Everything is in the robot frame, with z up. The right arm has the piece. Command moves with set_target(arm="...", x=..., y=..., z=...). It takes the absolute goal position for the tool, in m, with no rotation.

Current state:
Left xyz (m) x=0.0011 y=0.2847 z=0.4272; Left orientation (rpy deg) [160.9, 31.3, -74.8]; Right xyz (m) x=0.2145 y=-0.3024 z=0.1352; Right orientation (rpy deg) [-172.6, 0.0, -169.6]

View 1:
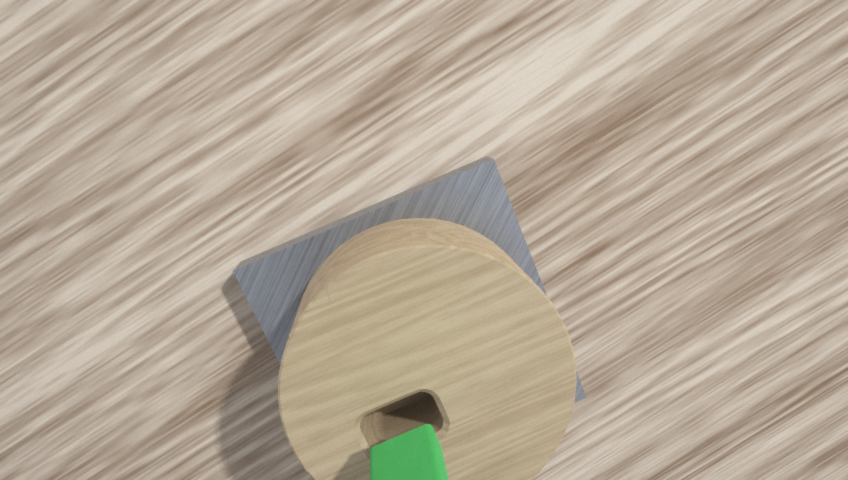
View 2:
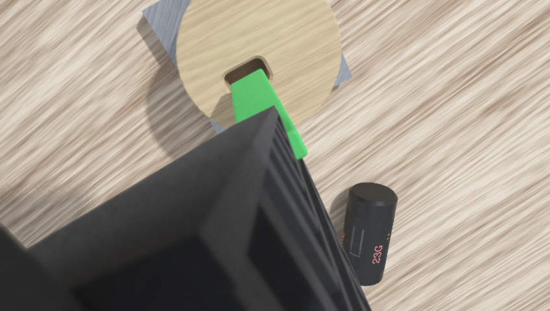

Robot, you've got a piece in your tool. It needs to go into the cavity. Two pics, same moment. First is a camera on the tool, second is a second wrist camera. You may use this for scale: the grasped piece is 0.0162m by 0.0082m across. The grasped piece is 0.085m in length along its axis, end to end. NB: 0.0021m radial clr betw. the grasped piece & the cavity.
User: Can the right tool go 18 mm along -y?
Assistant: set_target(arm="right", x=0.2145, y=-0.3204, z=0.1352)
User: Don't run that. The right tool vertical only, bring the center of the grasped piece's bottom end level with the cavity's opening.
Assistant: set_target(arm="right", x=0.2145, y=-0.3024, z=0.1262)
